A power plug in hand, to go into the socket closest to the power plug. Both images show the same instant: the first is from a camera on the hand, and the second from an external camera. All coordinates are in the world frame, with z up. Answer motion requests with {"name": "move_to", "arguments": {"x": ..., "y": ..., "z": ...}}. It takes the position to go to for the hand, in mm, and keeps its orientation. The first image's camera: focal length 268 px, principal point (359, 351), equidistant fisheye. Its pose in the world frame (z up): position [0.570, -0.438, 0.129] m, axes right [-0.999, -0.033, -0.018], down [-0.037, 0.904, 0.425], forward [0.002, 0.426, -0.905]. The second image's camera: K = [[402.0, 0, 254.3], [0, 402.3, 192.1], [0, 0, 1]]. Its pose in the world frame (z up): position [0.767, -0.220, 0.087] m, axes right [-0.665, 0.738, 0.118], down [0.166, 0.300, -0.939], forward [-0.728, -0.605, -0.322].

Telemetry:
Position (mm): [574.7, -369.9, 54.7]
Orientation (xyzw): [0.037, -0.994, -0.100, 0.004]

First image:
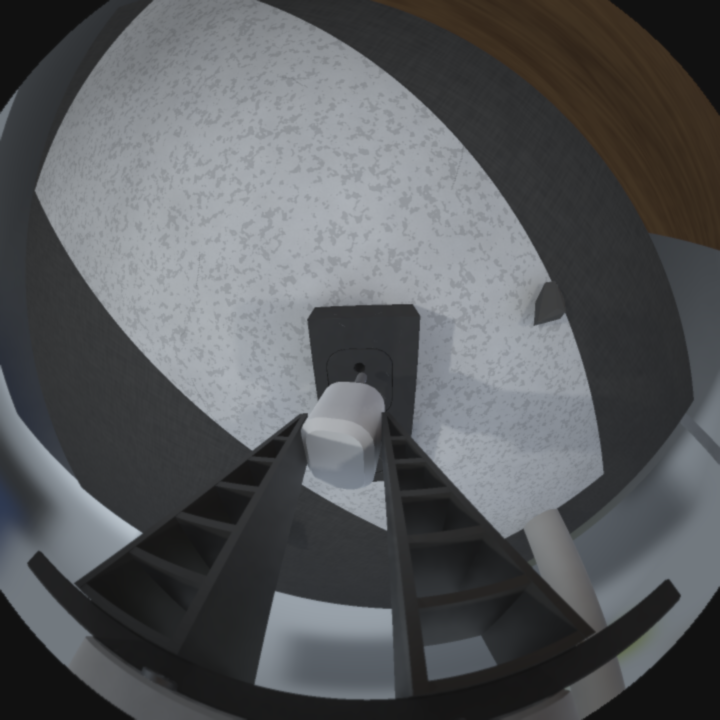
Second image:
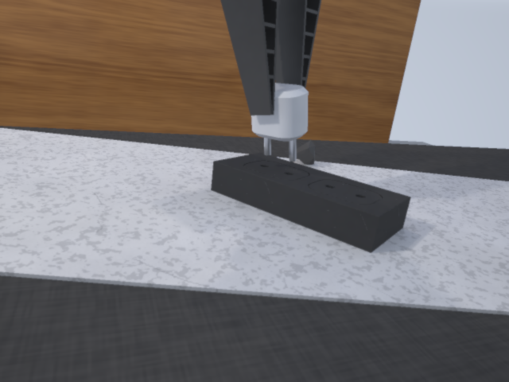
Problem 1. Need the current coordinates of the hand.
[574.7, -369.9, 54.7]

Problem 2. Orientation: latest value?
[0.037, -0.994, -0.100, 0.004]

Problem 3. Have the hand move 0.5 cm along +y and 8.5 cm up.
{"name": "move_to", "arguments": {"x": 574.7, "y": -364.9, "z": 139.7}}

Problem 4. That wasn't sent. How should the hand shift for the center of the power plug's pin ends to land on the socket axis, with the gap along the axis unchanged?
{"name": "move_to", "arguments": {"x": 576.1, "y": -370.3, "z": 54.7}}
